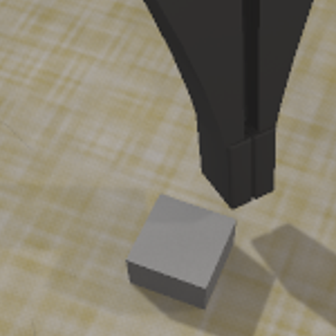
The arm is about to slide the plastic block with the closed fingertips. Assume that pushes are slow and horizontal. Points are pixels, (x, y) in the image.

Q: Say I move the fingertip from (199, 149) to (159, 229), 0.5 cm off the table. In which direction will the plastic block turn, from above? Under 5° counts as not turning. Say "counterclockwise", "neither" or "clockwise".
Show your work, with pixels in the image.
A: In the image, it goes mostly down.
The center of mass is at (182, 251).
The push's line passes left of the center of mass.
Pushing down, left of the center of mass, turns it counterclockwise.
Answer: counterclockwise
